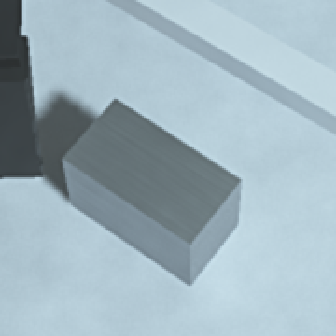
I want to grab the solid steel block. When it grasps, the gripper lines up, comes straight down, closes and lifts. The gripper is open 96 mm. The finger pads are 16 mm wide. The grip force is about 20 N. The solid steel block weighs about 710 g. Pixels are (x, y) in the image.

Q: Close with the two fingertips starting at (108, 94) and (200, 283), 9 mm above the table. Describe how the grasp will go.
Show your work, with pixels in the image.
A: Way in: clear.
The fingers overlap it by 34 mm from their tips.
Width at the pads: 70 mm
Once gripped, the pads press on it head-on.
Weight: about 710 g
Center of mass: (152, 192), 3 mm horizontally from the middle of where it's gripped
The pads can hold that.
Answer: It's held firmly, and lifts cleanly.
